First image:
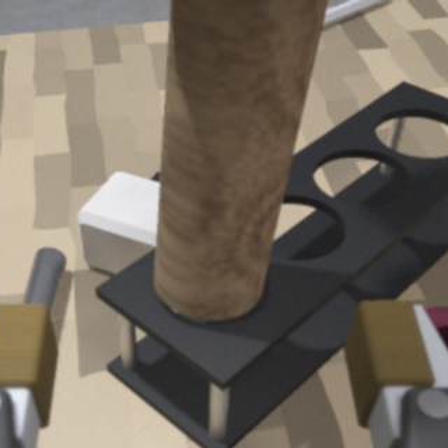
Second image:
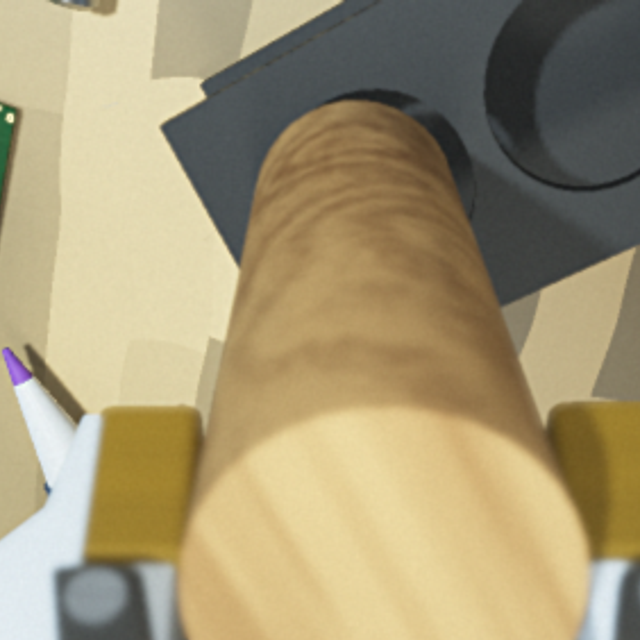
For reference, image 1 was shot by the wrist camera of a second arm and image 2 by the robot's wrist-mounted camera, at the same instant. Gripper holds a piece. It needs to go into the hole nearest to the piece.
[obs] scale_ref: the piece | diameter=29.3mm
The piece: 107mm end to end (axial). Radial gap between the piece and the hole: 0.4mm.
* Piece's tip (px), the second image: (354, 204)
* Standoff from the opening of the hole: 3 mm
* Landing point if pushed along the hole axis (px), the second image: (355, 199)
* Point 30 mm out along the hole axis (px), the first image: (220, 192)
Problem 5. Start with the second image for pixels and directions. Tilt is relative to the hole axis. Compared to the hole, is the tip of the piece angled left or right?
Left.
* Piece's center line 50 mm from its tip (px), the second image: (362, 321)
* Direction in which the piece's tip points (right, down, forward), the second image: [0.03, -0.50, 0.86]
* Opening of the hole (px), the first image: (215, 284)
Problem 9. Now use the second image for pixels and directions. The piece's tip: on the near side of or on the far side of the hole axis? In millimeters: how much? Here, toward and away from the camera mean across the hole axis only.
Far side, 1 mm
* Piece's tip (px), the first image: (207, 281)
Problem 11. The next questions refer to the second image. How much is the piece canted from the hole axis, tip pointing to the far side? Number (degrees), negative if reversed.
2
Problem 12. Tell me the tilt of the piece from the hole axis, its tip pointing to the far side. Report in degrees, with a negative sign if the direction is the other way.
2
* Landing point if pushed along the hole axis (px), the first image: (207, 288)
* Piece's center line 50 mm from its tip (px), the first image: (233, 102)
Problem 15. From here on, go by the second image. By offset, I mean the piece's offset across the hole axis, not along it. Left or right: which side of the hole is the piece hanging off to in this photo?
left
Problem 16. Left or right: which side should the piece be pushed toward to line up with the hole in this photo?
right
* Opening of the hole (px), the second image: (373, 194)
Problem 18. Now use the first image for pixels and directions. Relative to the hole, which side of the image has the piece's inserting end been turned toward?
Left
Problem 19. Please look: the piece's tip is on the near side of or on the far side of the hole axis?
Near side
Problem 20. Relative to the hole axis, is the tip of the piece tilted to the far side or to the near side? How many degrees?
Near side, 2 degrees
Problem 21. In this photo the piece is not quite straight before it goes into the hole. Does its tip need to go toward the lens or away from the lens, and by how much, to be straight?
Away from the lens, 2°
